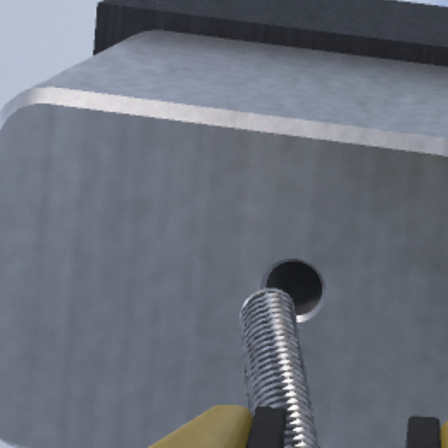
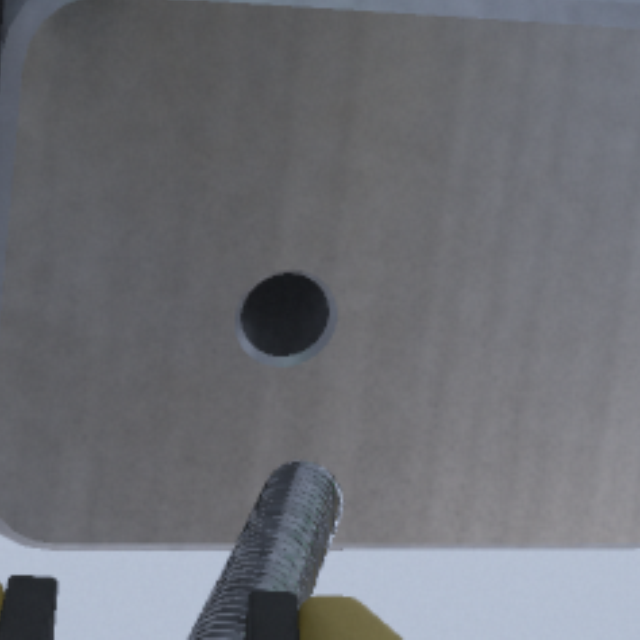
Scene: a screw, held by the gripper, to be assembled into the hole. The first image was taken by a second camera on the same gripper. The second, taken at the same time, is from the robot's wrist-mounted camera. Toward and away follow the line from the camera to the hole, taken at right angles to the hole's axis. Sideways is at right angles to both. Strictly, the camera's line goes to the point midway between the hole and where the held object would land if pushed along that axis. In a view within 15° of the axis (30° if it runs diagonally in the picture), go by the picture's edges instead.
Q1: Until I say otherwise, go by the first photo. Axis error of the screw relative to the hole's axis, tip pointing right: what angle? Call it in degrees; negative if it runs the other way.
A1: -21
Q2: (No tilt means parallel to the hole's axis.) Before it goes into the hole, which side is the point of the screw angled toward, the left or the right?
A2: It's angled toward the left.
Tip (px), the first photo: (267, 310)
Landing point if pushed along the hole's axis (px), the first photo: (302, 249)
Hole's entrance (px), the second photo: (286, 318)
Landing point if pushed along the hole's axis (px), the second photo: (271, 381)
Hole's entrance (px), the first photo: (293, 290)
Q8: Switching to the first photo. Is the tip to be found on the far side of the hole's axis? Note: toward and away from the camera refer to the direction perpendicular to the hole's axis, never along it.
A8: No
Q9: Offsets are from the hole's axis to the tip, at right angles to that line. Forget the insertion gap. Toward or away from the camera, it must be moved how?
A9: Away from the camera
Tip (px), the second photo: (303, 499)
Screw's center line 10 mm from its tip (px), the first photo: (279, 402)
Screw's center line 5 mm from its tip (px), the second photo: (283, 545)
